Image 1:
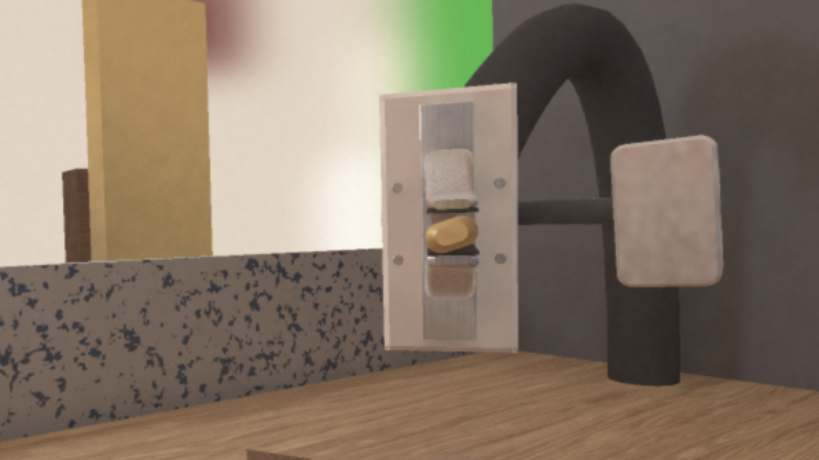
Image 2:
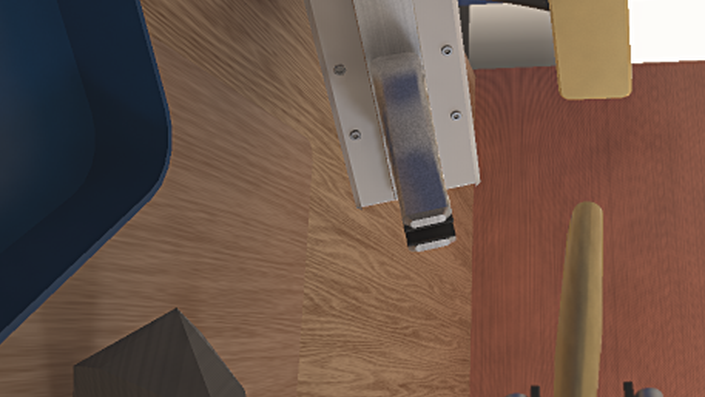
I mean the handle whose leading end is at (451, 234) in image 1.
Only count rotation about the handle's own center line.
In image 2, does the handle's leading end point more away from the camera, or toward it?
away
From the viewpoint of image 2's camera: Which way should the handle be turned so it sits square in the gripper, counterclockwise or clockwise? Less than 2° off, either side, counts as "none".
counterclockwise
